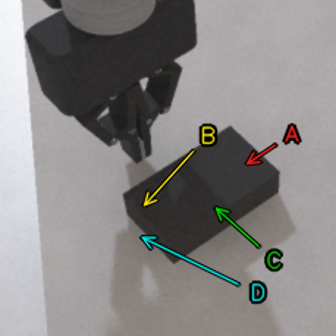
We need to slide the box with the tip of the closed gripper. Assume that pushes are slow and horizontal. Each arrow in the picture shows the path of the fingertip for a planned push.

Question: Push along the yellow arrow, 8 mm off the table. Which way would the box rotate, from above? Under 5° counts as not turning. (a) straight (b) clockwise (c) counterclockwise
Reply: c
